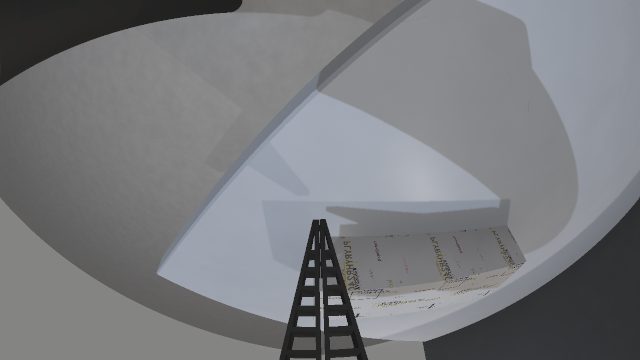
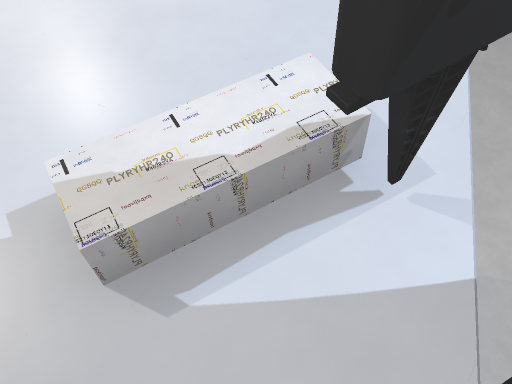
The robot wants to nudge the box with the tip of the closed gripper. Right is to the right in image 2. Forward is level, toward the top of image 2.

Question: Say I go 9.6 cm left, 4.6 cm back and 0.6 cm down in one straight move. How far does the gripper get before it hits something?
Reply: All the way
